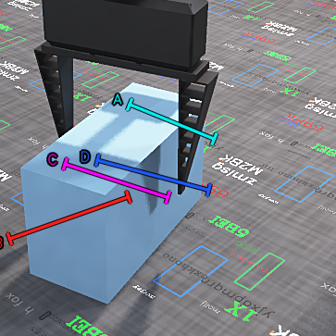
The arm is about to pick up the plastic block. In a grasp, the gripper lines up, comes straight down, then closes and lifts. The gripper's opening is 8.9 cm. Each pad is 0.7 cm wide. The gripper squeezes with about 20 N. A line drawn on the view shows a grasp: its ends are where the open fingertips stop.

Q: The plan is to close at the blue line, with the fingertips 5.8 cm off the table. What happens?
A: A finger hits the plastic block on the way in.
